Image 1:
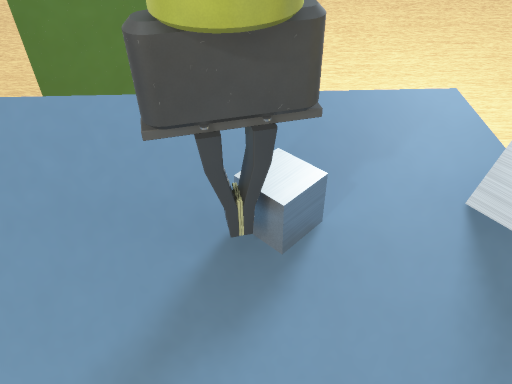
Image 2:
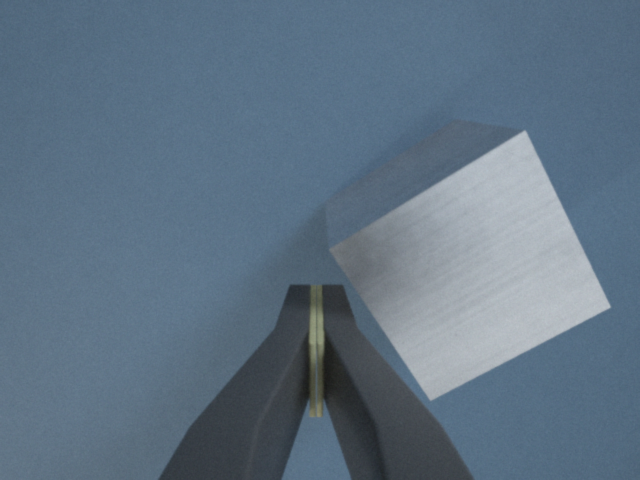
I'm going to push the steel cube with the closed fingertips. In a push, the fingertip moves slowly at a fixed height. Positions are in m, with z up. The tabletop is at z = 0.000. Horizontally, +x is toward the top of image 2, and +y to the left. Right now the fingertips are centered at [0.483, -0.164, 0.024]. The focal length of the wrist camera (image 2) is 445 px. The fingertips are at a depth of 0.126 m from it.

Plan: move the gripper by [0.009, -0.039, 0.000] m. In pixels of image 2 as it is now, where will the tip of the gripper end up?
[455, 284]

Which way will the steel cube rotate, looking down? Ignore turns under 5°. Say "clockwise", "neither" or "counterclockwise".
counterclockwise
